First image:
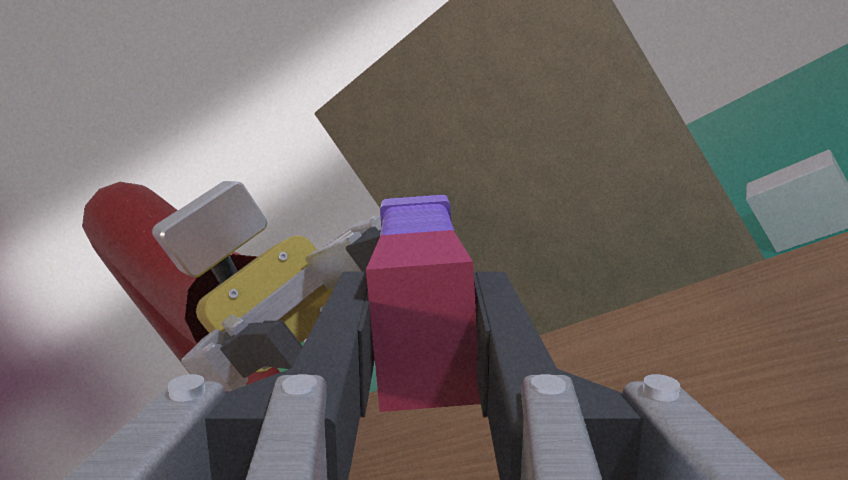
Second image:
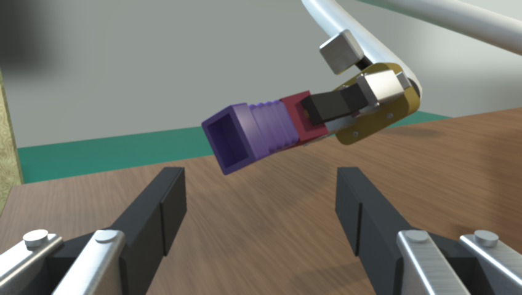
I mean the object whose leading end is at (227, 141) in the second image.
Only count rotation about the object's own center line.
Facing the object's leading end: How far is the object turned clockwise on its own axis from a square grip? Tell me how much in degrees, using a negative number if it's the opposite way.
+4.0

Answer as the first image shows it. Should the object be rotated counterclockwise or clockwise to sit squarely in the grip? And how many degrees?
4.0° clockwise

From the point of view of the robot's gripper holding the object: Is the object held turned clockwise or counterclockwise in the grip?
Counterclockwise
